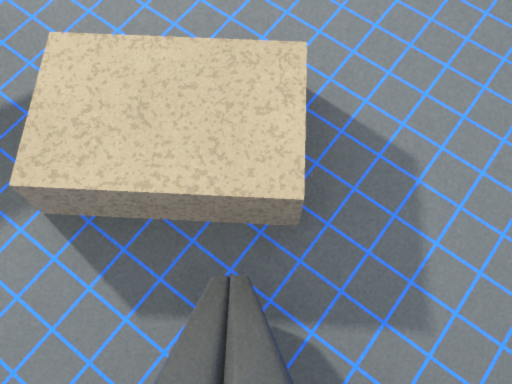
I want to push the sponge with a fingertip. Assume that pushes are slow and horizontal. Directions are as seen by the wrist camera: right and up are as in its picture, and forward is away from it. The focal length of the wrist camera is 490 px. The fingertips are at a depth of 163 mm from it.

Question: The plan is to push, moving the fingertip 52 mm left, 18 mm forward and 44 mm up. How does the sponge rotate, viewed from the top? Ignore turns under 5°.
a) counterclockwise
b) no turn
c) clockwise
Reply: c
